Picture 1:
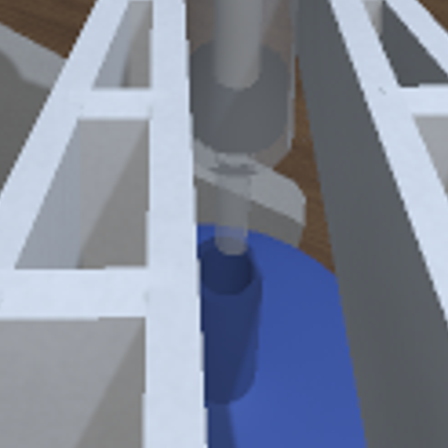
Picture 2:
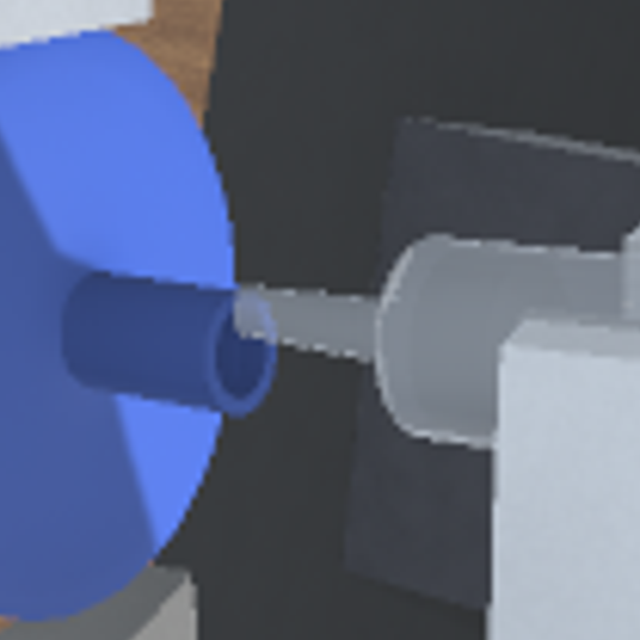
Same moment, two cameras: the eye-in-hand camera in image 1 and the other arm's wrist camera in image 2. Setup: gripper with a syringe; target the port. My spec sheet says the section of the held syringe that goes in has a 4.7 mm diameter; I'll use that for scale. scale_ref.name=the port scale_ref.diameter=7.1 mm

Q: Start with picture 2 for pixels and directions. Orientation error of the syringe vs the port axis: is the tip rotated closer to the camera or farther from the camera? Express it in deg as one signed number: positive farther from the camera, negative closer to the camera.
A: 2
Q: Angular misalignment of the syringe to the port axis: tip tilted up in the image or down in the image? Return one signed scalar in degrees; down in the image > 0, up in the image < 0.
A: -1
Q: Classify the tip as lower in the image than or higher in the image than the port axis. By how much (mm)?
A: higher, 3.3 mm
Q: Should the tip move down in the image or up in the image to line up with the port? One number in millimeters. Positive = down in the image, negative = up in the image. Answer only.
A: 3.3
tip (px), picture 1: (231, 242)
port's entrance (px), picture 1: (225, 269)
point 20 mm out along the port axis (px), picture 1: (235, 133)
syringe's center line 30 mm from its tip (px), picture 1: (237, 37)
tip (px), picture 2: (248, 310)
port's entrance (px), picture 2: (241, 353)
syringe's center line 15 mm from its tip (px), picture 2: (409, 334)
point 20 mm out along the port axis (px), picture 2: (464, 384)
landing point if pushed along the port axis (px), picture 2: (241, 310)
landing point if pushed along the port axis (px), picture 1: (231, 246)
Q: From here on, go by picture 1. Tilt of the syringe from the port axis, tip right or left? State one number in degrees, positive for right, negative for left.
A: 2
